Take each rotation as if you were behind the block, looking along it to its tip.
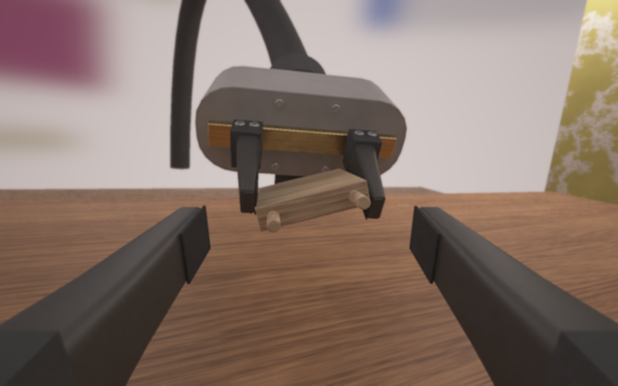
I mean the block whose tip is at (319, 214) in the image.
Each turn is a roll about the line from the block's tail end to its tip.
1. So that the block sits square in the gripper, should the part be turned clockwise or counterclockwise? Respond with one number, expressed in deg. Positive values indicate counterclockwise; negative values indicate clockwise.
17.0
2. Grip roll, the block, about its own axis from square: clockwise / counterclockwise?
Clockwise
